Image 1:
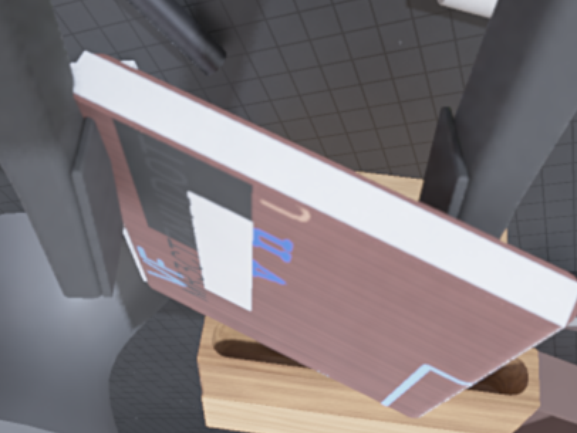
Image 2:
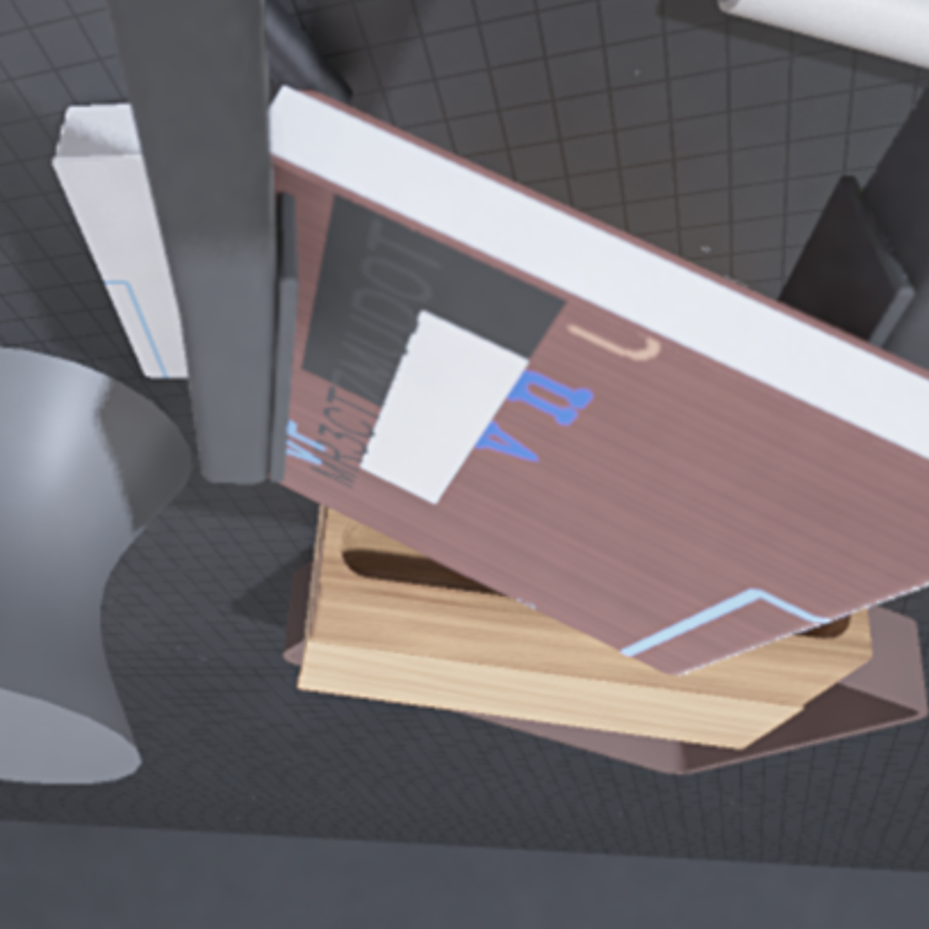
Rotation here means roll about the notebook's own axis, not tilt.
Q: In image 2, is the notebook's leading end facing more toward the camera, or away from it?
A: away
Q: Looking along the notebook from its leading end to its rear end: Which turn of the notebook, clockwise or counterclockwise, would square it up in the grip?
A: clockwise
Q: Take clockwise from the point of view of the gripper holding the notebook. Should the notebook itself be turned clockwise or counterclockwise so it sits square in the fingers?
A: counterclockwise
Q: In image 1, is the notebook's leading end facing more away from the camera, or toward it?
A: away
